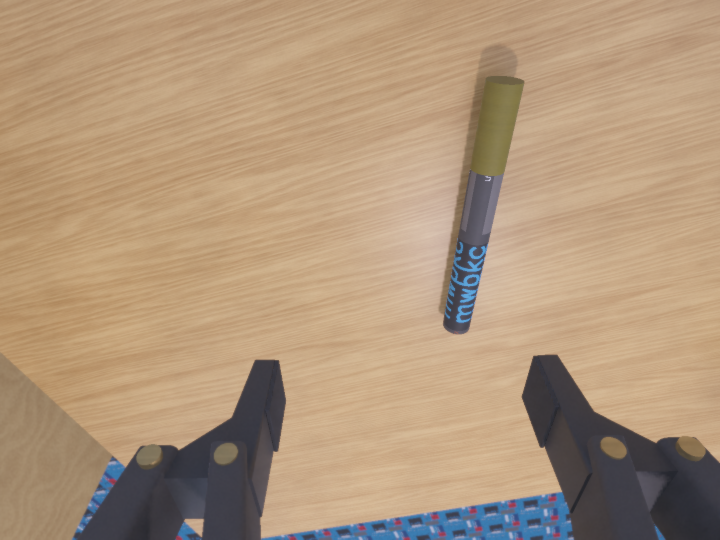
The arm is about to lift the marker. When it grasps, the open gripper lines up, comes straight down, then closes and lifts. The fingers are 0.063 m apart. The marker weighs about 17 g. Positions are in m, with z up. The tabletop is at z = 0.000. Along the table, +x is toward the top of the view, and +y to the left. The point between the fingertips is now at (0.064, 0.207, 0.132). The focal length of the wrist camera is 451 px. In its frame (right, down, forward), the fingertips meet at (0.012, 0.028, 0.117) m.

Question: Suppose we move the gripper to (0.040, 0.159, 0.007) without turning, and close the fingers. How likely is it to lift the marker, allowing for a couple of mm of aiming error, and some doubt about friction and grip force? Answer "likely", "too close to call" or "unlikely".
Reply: likely

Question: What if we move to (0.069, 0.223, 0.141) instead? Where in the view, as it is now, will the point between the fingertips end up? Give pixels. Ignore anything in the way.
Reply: (341, 393)

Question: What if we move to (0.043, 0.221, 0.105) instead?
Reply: (353, 359)
